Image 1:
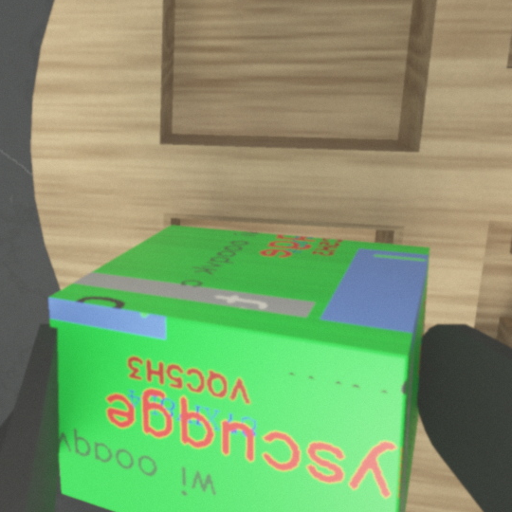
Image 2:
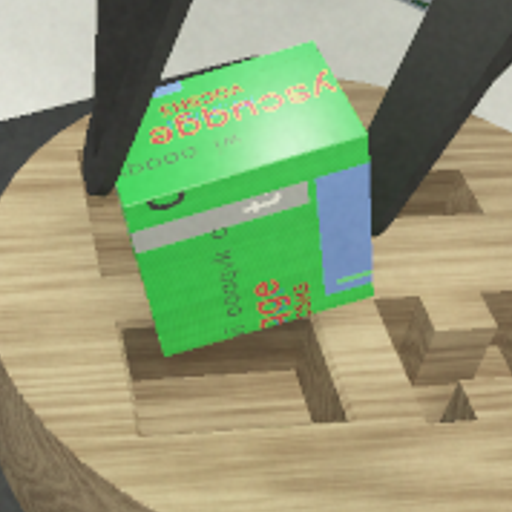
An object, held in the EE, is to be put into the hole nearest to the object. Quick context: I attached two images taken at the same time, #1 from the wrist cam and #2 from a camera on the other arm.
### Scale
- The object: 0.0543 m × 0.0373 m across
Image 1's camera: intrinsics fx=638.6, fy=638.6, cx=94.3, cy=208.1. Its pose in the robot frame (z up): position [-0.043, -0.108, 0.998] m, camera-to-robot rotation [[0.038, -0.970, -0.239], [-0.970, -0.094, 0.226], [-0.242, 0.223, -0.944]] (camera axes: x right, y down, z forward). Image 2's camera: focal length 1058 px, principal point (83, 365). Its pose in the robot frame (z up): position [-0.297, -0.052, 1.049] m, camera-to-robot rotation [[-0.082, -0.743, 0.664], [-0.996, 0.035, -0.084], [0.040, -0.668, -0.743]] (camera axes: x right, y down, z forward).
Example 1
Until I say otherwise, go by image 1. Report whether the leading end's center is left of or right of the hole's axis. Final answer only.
Right
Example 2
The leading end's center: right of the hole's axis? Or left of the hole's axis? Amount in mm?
Right, 2.6 mm
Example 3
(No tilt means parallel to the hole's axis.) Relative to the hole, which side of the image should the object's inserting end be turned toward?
Left
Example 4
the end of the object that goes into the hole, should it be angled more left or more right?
left
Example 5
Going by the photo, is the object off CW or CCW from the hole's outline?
It's off 3° CCW.
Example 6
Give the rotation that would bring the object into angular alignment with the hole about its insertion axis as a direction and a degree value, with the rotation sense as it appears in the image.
clockwise 3 deg
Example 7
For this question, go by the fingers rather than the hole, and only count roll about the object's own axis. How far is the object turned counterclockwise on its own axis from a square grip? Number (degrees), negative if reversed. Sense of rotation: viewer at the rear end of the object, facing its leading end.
3
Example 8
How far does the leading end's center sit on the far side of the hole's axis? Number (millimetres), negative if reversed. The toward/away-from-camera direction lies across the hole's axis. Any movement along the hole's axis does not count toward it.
-6.3
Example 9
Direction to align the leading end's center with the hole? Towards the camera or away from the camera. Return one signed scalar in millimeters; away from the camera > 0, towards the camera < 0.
6.3
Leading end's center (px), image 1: (286, 316)
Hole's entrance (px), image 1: (273, 297)
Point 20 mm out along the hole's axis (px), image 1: (275, 327)
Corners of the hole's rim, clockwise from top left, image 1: (169, 219), (395, 232), (379, 377), (166, 354)
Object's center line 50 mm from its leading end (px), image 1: (208, 429)
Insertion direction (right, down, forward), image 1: [0.24, -0.22, 0.94]
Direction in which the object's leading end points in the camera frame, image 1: [0.50, -0.21, 0.84]
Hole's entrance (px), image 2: (231, 369)
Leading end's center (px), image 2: (248, 277)
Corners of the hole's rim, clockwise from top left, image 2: (121, 324), (310, 313), (349, 417), (143, 432)
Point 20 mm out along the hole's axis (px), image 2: (242, 319)
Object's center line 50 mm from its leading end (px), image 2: (223, 128)
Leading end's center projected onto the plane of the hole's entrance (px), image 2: (232, 351)
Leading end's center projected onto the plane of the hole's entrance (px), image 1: (281, 274)
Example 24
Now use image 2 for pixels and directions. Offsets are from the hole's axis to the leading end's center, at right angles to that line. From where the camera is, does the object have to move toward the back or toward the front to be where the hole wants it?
front
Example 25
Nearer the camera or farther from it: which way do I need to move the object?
Nearer the camera.
